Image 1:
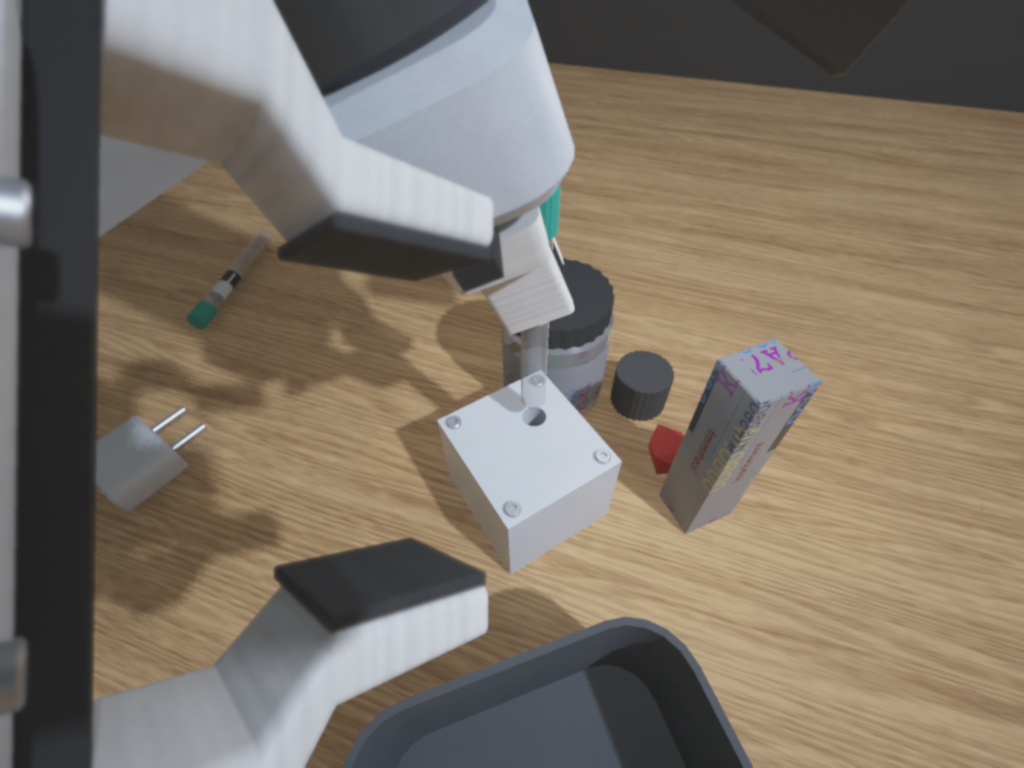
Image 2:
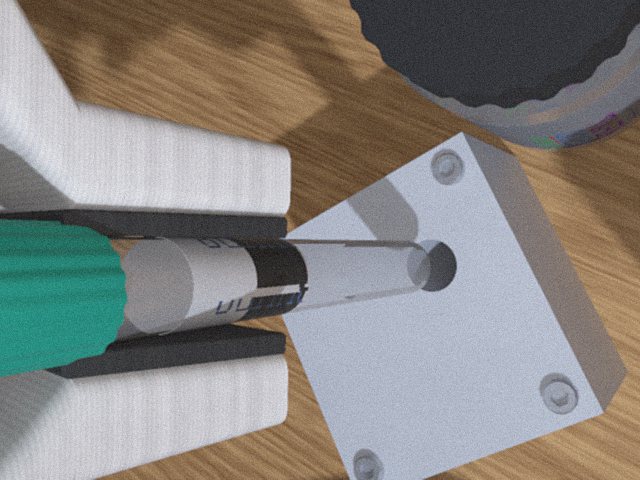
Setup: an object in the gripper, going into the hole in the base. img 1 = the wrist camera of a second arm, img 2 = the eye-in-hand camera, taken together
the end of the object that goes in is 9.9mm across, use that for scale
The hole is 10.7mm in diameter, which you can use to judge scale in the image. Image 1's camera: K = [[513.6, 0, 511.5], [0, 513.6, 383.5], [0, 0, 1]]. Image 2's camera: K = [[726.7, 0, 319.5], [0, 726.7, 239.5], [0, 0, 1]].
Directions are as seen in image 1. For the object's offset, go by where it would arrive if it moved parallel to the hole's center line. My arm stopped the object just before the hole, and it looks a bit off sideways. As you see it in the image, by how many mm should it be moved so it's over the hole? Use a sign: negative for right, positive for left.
-0.7 mm
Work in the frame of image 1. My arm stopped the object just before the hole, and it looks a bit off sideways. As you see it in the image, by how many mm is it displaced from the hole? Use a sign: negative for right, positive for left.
+0.7 mm
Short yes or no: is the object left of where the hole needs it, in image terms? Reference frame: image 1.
Yes
